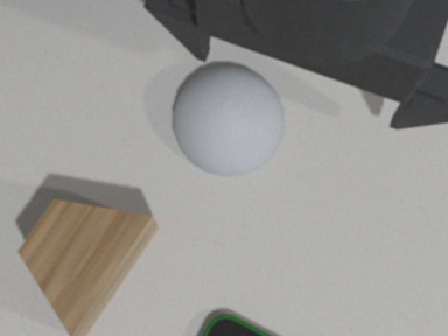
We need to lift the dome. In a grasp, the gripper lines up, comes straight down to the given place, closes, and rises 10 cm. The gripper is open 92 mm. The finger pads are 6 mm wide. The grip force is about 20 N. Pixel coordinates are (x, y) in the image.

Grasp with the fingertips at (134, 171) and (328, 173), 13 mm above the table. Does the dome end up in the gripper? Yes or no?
No
